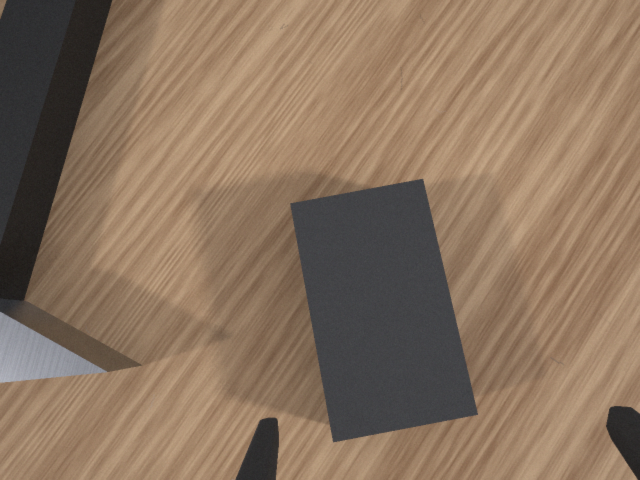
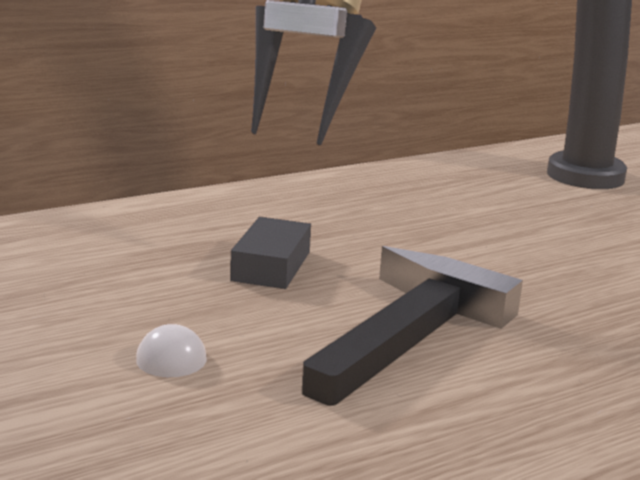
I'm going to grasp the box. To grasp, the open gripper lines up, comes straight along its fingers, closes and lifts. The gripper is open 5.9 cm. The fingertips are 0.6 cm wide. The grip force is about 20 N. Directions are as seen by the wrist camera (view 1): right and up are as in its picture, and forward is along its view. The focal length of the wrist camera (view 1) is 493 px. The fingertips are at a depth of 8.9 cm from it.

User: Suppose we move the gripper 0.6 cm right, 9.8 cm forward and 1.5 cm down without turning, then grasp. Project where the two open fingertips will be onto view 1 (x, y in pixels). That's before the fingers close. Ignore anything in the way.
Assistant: (315, 369) and (471, 364)

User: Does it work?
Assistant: Yes.
